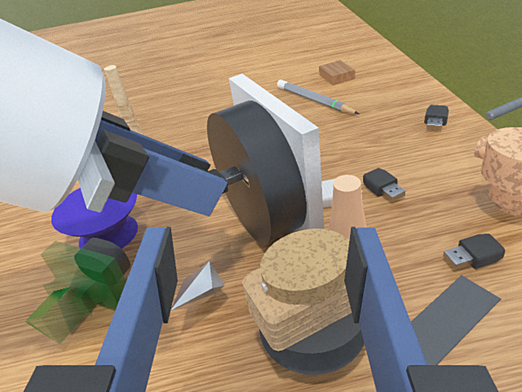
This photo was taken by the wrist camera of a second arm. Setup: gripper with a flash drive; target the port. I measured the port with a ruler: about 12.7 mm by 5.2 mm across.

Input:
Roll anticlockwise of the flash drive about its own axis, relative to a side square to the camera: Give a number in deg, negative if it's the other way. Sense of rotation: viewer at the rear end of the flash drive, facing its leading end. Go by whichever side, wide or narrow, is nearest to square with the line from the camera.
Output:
-27
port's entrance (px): (243, 178)
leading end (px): (239, 172)
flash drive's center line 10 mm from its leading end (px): (224, 178)
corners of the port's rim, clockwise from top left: (238, 169), (247, 179), (249, 186), (240, 176)
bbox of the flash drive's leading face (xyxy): [234, 165, 244, 178]
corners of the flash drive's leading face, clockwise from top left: (234, 165), (242, 172), (244, 178), (236, 172)
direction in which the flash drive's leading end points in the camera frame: [0.87, -0.38, 0.32]
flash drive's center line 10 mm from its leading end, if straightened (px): (224, 178)
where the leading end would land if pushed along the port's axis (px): (241, 171)
